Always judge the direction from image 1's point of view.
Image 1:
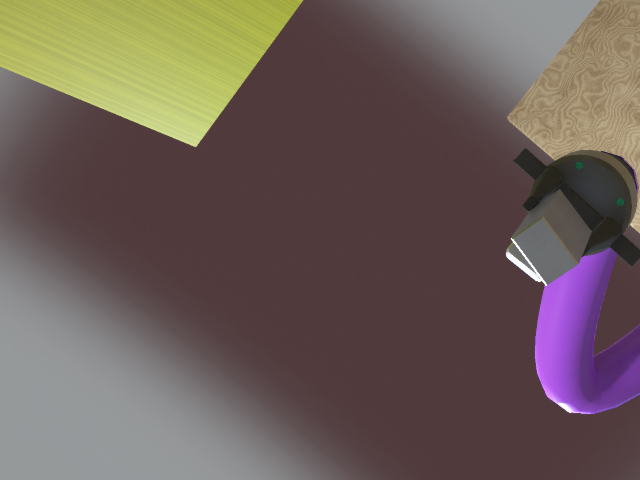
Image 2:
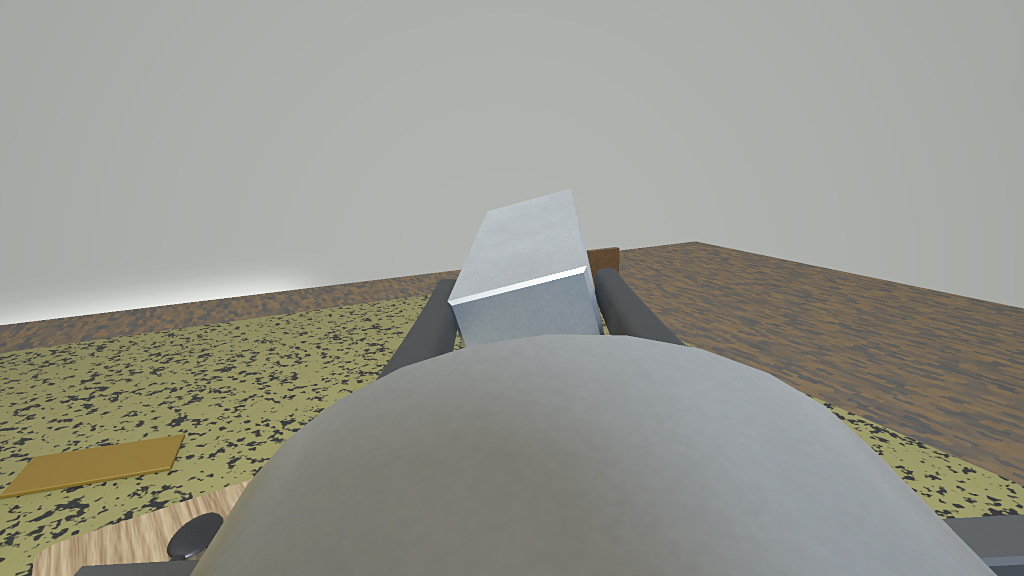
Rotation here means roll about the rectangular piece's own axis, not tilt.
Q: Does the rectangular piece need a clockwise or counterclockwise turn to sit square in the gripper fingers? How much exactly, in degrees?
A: Counterclockwise, 12 deg
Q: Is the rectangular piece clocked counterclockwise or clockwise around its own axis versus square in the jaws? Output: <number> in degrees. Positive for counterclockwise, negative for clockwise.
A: -12
